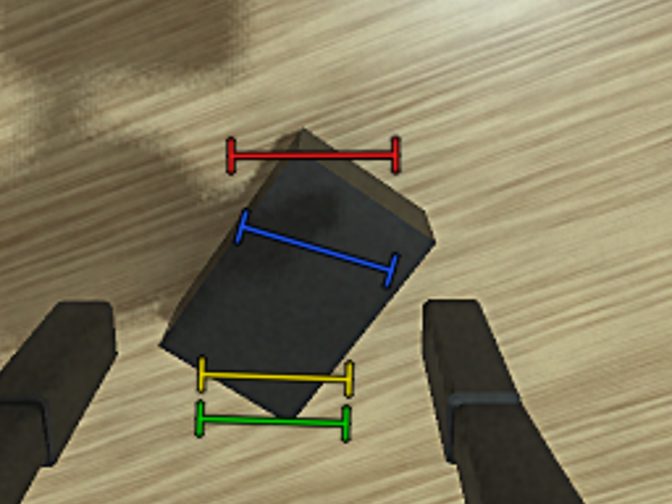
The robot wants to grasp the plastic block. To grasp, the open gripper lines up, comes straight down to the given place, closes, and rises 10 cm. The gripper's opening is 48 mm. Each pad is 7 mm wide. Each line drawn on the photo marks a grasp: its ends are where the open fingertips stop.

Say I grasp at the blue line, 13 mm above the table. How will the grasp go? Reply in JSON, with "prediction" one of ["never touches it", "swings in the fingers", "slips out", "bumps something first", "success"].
{"prediction": "bumps something first"}
